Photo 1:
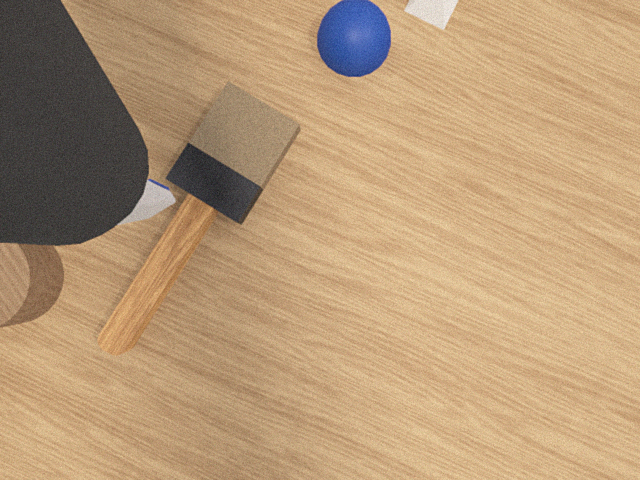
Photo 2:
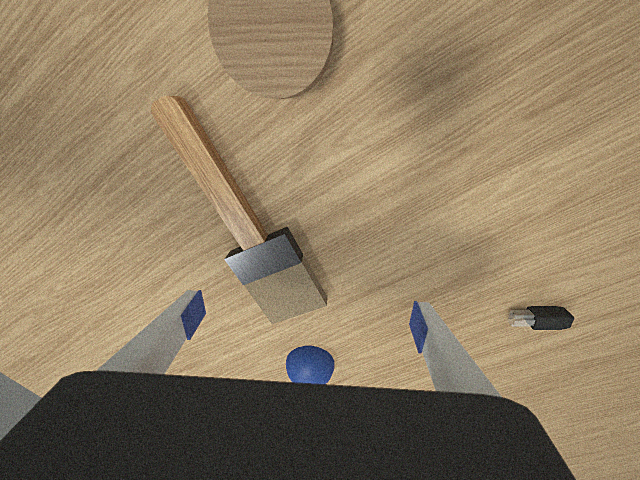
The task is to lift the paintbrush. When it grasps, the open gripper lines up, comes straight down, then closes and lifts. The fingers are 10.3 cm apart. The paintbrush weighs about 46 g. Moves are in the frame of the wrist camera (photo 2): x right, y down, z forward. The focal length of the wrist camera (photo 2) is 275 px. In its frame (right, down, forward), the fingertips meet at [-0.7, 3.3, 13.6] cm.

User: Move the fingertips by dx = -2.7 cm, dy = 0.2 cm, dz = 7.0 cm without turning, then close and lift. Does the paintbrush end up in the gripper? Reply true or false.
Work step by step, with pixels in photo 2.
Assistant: Open fingertips: [207, 283] and [343, 290]
Their height above the table: 1.9 cm
Way in: clear.
Between the pads: nothing. They close 0.6 cm short of it.
Answer: false

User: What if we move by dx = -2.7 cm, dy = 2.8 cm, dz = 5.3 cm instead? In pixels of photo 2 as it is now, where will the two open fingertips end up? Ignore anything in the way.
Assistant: [196, 325] and [345, 333]

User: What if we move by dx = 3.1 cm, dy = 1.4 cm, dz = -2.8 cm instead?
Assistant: [253, 351] and [516, 366]

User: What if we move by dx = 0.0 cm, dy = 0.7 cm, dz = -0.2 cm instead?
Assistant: [202, 316] and [412, 328]

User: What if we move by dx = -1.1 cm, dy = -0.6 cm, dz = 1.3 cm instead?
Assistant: [194, 285] and [383, 295]
